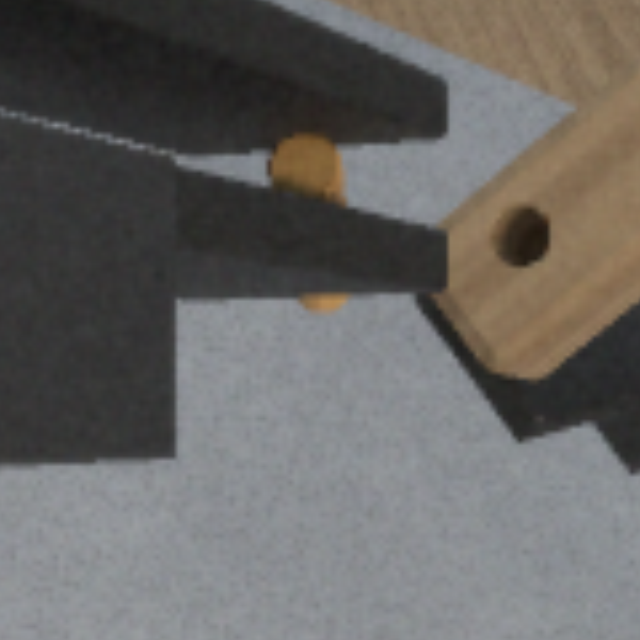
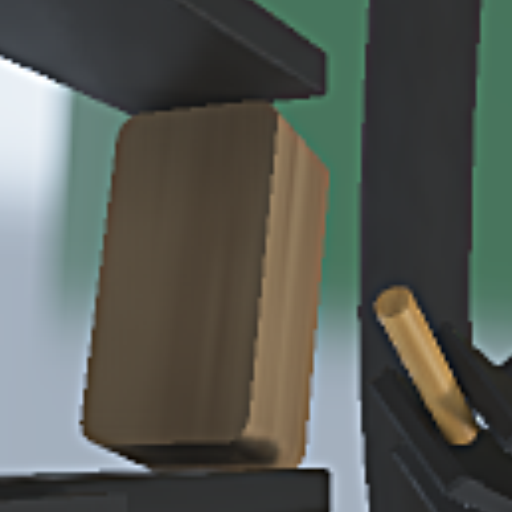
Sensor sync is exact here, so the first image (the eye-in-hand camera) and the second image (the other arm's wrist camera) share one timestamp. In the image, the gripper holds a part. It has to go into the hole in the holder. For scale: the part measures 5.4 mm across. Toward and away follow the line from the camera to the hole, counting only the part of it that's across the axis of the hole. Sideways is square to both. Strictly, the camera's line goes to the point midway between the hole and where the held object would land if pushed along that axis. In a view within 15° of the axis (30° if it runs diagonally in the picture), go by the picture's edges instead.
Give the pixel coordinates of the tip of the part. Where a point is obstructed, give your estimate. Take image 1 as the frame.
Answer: (321, 284)
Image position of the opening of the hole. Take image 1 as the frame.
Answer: (519, 236)
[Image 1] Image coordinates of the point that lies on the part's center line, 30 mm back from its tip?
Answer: (305, 172)
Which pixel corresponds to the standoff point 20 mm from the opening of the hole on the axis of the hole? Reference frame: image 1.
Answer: (464, 209)
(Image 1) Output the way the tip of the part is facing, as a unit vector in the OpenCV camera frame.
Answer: [-0.02, 0.22, 0.97]
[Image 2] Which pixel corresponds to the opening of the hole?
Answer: (242, 276)
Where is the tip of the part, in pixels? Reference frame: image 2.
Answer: (392, 300)
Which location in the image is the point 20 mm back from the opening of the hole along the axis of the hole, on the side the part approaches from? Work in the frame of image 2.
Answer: (311, 333)
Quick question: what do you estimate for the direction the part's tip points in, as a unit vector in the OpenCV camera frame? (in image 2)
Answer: [-0.36, -0.59, -0.73]
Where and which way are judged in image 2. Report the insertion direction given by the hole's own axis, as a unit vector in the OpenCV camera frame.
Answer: [-0.35, -0.26, -0.90]
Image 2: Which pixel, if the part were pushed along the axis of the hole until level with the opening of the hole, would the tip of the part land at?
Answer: (276, 180)
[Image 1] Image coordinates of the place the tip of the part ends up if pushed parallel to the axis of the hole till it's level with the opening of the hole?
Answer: (457, 322)
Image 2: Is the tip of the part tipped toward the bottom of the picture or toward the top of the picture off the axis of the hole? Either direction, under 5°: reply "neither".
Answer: Up
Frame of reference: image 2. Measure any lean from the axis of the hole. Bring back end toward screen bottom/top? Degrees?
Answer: Toward screen top, 13°
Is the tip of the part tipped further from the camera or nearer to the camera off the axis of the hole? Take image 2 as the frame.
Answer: Further
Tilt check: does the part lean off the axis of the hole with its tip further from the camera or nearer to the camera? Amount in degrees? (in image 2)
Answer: Further, 17°
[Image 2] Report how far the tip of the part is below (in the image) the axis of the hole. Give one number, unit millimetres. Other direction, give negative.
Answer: -10
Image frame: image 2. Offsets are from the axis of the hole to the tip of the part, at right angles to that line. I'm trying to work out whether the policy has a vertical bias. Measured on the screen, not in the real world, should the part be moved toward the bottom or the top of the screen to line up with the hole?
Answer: Bottom
